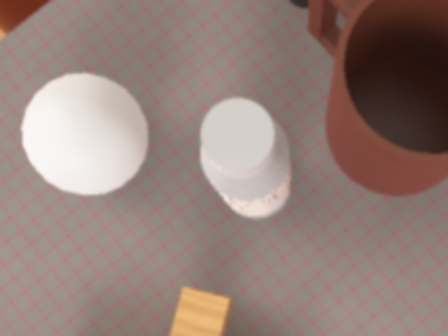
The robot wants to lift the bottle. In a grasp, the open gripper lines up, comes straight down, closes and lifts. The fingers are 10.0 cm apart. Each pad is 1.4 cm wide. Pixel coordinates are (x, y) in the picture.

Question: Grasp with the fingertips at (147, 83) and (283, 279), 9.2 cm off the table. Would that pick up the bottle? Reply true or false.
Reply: false
